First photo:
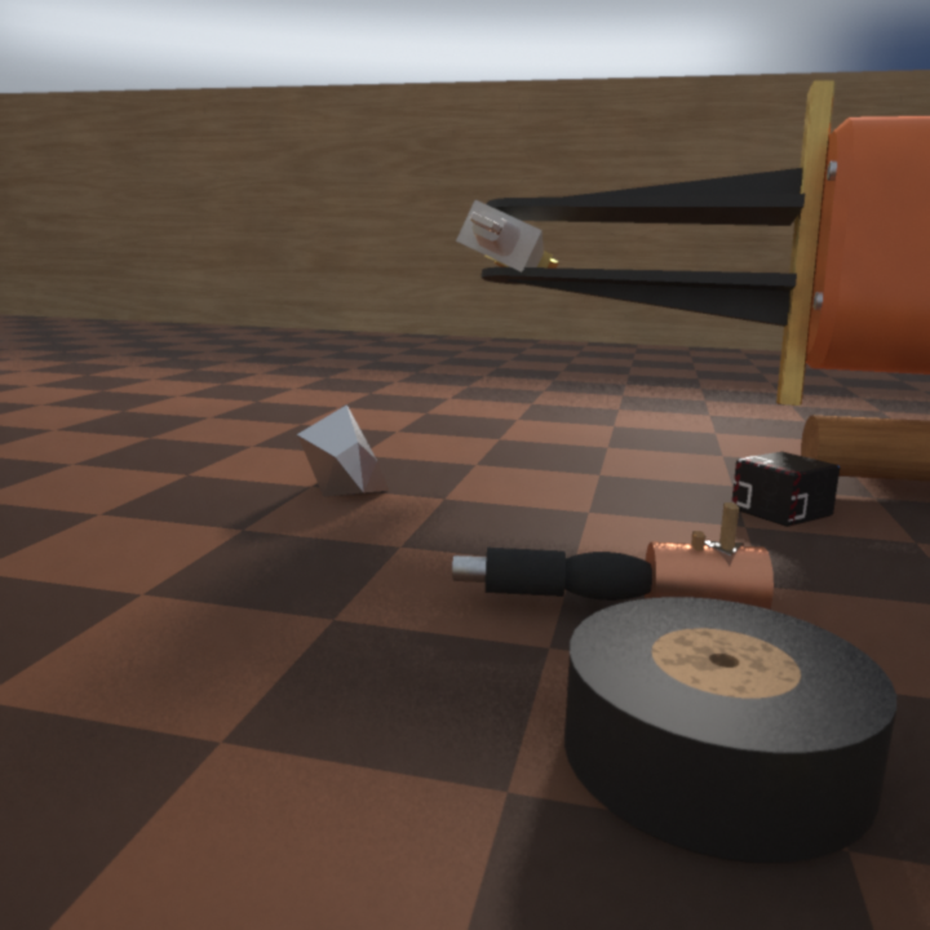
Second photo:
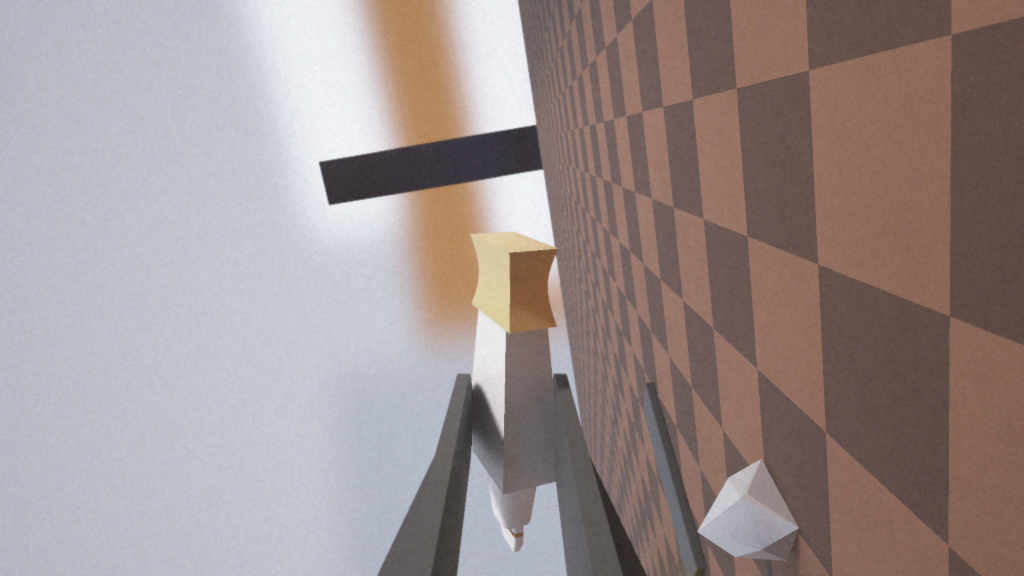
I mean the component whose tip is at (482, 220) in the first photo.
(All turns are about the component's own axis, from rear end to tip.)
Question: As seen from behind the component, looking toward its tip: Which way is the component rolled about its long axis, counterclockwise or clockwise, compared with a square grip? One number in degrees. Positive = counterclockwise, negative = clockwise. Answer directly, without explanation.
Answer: 23

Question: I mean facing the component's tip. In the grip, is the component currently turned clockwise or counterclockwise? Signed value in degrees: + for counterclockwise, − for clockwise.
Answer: -23

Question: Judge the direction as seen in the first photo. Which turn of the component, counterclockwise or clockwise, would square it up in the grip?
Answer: Counterclockwise

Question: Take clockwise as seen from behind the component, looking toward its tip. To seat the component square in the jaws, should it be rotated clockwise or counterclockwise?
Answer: Clockwise
